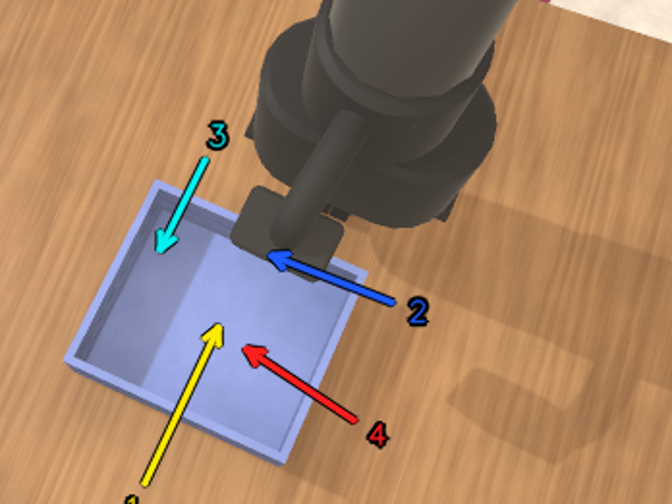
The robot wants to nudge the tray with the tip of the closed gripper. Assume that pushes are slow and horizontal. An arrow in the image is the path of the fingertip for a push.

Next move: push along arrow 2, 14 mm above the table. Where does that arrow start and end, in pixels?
From [392, 302] to [271, 255]

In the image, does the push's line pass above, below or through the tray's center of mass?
Above it

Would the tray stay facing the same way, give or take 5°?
No.
